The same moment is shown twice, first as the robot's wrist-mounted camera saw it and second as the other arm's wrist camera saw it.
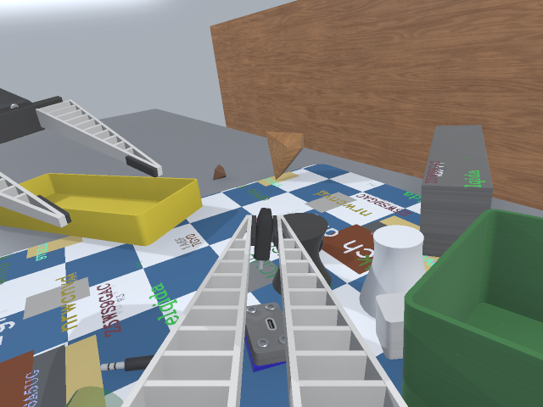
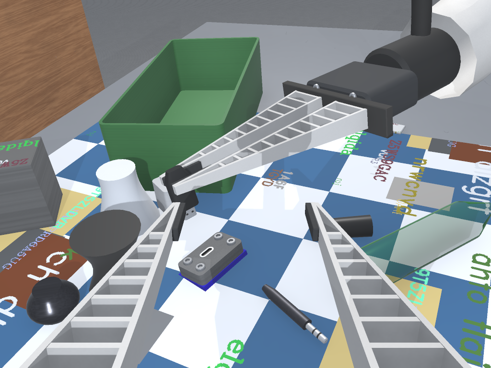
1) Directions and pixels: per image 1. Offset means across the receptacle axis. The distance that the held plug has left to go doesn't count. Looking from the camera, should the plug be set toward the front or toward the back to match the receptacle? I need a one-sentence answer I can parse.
It should be set toward the front.
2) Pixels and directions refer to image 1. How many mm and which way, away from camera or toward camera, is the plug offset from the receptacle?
6.1 mm away from the camera.
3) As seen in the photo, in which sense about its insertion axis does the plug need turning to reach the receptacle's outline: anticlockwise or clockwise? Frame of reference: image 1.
anticlockwise
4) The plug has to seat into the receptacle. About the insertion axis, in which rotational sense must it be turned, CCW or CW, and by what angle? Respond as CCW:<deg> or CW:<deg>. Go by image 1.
CCW:14
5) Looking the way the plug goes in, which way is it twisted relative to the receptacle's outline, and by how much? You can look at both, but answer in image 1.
Clockwise, 14°
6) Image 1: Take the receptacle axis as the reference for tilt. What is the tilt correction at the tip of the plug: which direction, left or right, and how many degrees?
Right, 5°
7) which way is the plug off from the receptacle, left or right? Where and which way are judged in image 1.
left
